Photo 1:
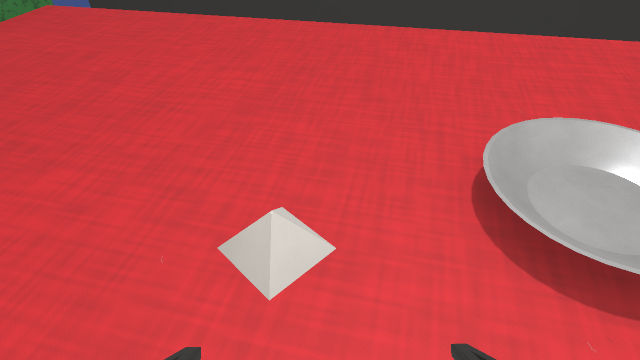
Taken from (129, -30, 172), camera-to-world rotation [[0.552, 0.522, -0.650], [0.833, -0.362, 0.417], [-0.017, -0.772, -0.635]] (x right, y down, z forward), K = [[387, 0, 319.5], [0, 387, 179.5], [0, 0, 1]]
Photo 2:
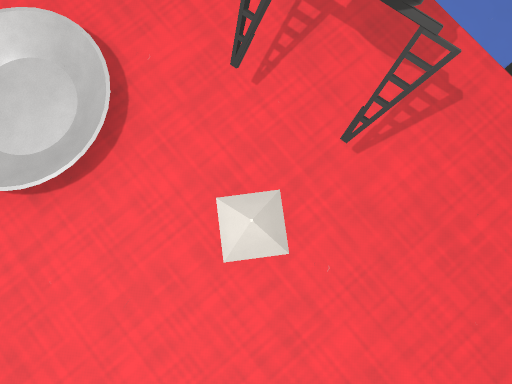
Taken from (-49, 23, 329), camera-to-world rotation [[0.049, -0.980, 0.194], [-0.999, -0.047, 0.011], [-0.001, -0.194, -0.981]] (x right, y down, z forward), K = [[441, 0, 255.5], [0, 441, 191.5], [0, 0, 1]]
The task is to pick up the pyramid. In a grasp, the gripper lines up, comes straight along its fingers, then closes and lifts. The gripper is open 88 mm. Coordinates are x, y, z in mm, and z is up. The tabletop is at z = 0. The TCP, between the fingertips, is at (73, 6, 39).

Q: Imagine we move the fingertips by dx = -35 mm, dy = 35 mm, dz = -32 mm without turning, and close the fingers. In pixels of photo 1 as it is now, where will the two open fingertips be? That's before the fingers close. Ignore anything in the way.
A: (257, 289) and (432, 286)

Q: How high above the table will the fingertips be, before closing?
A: 6 mm

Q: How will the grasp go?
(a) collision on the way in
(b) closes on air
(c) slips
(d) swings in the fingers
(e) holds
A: b

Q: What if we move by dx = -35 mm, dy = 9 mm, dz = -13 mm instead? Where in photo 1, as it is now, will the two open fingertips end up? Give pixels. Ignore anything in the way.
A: (199, 291) and (398, 289)

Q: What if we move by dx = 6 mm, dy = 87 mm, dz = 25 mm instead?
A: (404, 212) and (627, 209)

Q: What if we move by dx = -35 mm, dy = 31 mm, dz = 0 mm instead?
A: (240, 251) and (438, 248)
